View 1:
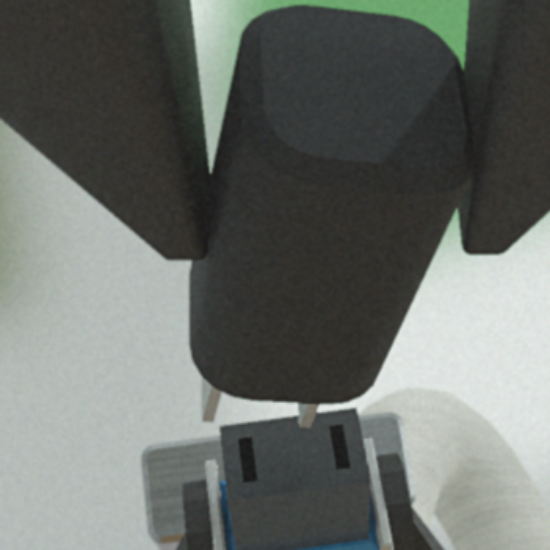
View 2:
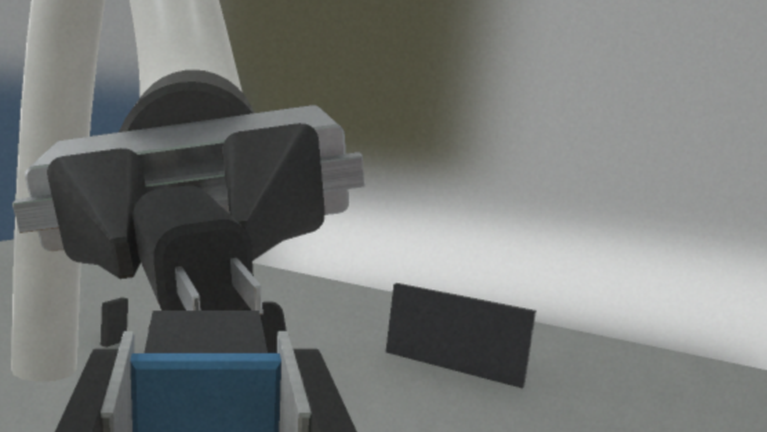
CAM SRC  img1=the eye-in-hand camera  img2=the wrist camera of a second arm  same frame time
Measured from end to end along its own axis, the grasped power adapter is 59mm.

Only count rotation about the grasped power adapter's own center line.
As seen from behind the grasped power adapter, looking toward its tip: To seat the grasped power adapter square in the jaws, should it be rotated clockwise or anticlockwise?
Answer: Clockwise

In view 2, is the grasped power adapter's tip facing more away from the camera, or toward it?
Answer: Toward

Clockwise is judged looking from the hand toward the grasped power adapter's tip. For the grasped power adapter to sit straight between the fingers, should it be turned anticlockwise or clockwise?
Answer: Clockwise
